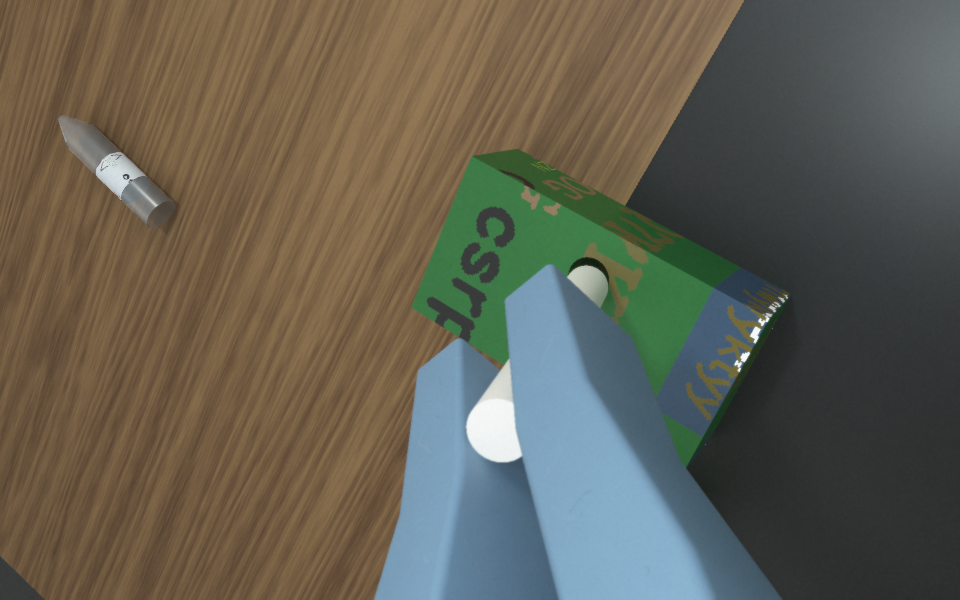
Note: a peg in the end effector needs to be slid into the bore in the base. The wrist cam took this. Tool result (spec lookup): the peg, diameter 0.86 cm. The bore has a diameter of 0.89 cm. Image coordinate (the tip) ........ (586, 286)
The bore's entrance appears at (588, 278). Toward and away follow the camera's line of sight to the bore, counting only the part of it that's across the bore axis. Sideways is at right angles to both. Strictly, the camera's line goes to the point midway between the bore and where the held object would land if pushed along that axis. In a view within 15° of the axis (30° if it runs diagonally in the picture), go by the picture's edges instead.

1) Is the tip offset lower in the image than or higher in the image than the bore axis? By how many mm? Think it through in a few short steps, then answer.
Tip at (586, 286), bore at (588, 278)
Gap along the axis ≈ 2.6 mm
Pushed straight in, it lands at (591, 284)
Its miss has a component of 6.2 px down in the image
Scale that way ≈ 4.95 px/mm
Offset = 6.2 / 4.95 = 1.3 mm
Answer: lower, 1.3 mm
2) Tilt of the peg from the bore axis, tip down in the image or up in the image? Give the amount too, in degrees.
up, 8 degrees
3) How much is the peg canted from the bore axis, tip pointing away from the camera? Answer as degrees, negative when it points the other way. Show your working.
Tip at (586, 286)
50 mm back along its center line: (539, 365)
If it were straight, that would be at (472, 346)
The difference has a component of 46.7 px toward the camera
At about 5.64 px/mm, that's 46.7 / 5.64 = 8.3 mm
Its back end leans asin(8.3 / 50) = 10° that way, so its tip points away from the camera
Answer: 10
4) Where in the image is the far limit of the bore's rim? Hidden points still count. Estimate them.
(570, 288)
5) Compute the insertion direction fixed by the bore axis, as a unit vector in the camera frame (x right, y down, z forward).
[0.45, -0.19, 0.87]
